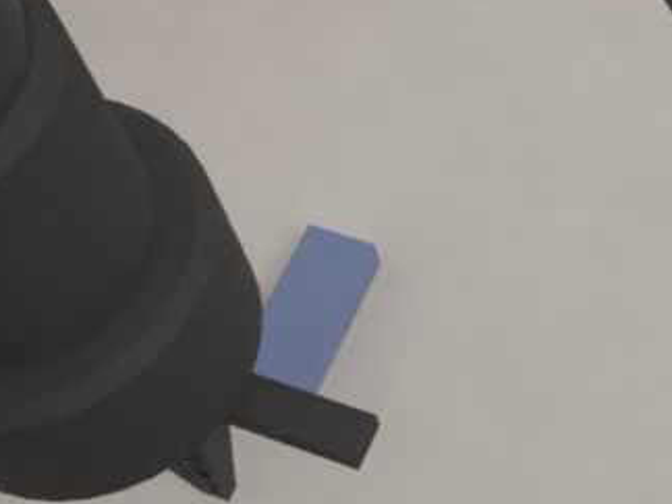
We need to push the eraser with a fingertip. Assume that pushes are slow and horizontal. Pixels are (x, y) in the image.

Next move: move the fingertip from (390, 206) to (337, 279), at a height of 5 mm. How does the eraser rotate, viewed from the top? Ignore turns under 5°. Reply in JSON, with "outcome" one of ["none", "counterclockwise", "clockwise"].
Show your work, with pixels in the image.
In the image, it goes mostly down.
The center of mass is at (306, 319).
The push's line passes through the center of mass.
Pushing down, through the center of mass, slides it with almost no turn.
Answer: {"outcome": "none"}
